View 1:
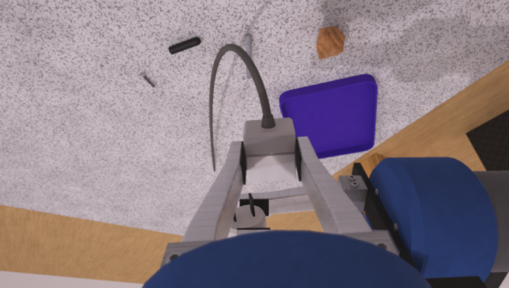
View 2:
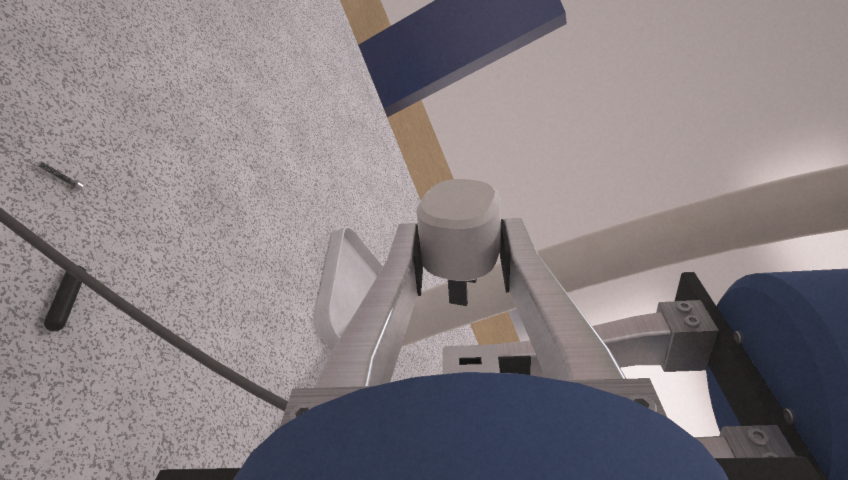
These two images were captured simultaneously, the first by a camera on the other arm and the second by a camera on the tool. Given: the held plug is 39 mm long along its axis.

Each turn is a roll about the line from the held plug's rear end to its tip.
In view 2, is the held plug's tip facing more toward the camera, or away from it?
Away
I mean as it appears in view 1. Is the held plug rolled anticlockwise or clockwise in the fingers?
Anticlockwise
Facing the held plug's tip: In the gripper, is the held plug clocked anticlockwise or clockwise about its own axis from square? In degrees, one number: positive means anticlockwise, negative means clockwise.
17
